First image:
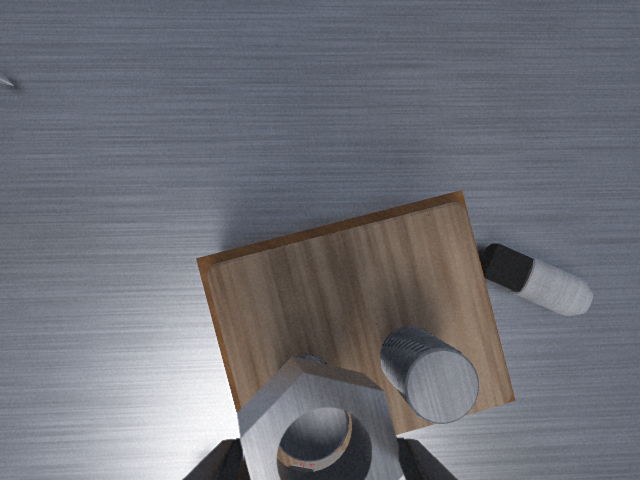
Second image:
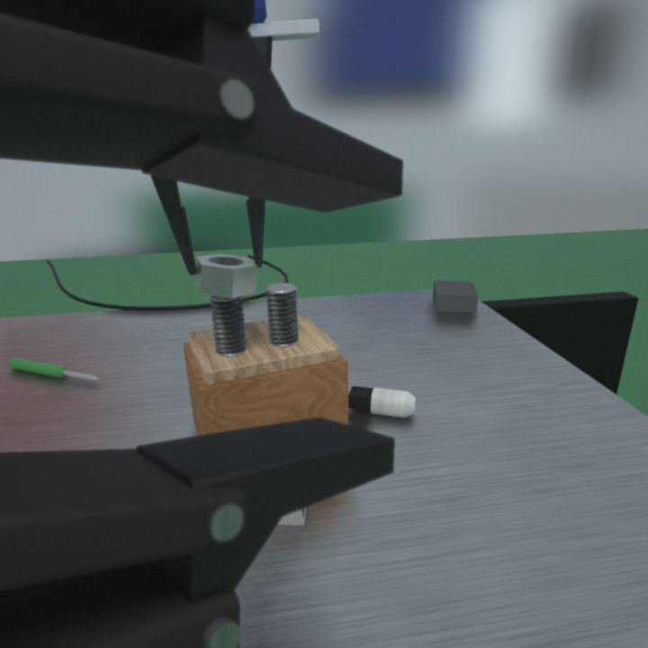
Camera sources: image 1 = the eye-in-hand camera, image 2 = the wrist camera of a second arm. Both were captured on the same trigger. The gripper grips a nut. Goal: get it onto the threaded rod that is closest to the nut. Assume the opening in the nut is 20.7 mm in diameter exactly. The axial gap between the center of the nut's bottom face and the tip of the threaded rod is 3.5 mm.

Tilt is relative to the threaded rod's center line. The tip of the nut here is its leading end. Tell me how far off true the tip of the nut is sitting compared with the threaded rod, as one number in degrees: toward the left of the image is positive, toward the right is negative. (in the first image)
8°
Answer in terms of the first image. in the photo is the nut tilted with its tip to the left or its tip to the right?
left
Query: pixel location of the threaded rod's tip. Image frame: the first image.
(310, 424)
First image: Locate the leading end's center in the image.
(310, 429)
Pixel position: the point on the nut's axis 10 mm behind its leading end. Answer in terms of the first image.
(318, 444)
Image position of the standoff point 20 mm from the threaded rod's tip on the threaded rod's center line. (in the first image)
(314, 456)
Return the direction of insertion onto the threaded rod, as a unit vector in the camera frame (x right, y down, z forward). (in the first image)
[-0.07, 0.00, 1.00]
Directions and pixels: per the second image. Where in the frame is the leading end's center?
(225, 288)
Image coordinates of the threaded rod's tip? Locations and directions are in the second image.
(225, 294)
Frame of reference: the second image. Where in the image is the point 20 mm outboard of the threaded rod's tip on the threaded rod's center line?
(222, 261)
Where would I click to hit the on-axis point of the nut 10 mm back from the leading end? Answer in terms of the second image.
(226, 272)
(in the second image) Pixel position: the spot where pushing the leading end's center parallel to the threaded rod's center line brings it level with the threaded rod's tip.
(225, 294)
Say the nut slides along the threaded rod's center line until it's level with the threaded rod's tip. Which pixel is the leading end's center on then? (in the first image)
(310, 424)
